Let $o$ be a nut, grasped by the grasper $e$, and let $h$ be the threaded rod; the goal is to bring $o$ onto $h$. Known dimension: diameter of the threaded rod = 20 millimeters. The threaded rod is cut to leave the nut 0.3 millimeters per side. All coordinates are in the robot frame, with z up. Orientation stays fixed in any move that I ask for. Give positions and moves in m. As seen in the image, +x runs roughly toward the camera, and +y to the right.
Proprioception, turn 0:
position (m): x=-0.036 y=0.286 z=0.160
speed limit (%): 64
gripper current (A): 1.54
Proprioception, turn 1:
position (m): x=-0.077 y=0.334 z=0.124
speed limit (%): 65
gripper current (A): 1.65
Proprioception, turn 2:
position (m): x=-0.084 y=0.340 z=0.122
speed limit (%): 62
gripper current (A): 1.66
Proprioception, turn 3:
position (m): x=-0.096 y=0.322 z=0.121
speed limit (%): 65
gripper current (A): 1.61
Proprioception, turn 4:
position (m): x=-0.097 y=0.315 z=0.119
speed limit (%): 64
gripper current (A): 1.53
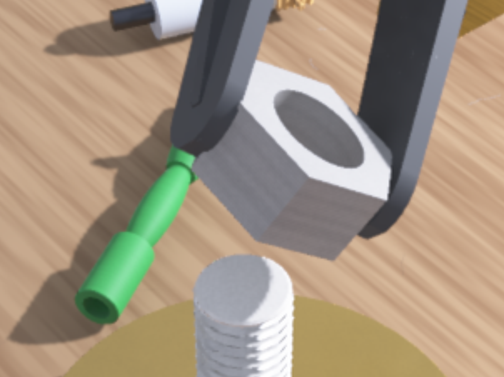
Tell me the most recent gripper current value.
1.53 A
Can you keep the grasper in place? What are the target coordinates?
x=-0.097 y=0.315 z=0.119
